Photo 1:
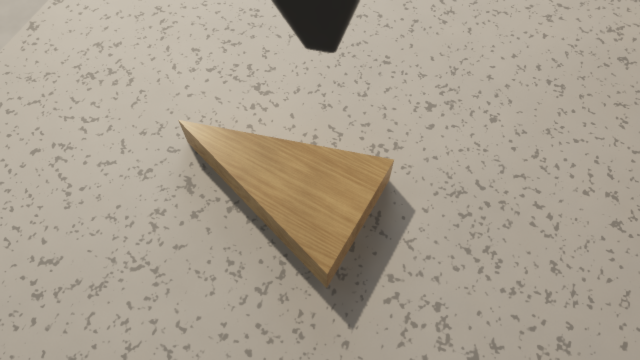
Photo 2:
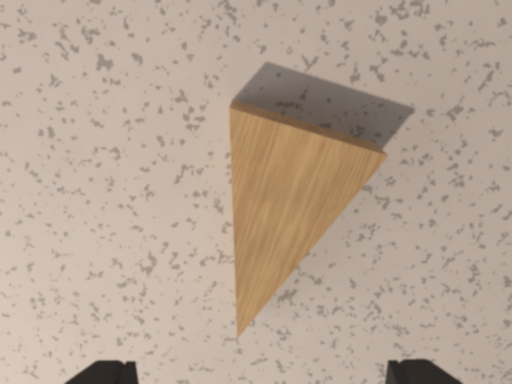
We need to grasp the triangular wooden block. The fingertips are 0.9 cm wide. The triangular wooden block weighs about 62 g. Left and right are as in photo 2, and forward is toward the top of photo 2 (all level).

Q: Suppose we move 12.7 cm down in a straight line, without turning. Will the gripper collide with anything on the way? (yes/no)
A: yes
